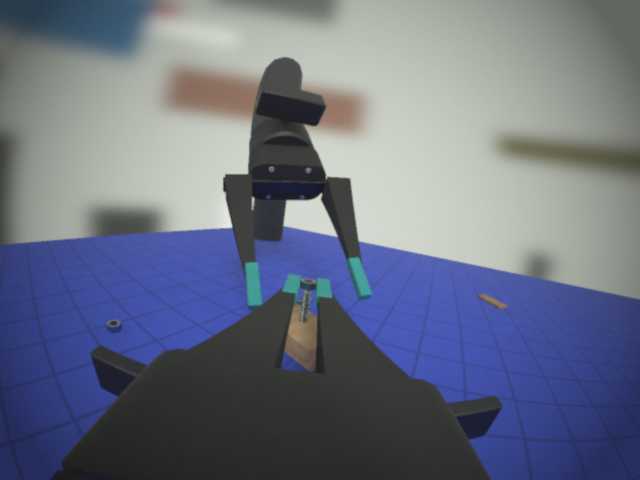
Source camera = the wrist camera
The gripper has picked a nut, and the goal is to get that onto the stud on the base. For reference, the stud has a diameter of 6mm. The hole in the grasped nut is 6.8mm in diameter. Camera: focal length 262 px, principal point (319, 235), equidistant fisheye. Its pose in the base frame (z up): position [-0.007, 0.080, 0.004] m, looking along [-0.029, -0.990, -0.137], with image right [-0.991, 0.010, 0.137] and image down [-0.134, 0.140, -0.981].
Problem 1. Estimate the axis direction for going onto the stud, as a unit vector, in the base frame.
[0.00, 0.00, -1.00]

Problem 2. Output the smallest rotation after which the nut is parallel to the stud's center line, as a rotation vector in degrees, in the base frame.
[0, 1, 0]

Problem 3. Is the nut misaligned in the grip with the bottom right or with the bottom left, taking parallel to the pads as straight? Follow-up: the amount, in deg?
Hard to tell from this view: probably between 19° left and 11° right. I'd look again from closer, or from another side.
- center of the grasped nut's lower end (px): (307, 288)
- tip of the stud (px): (307, 290)
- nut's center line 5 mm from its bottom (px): (308, 281)
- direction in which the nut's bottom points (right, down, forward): [-0.16, 0.98, 0.13]
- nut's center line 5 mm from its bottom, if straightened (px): (308, 281)
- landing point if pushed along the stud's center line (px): (307, 290)
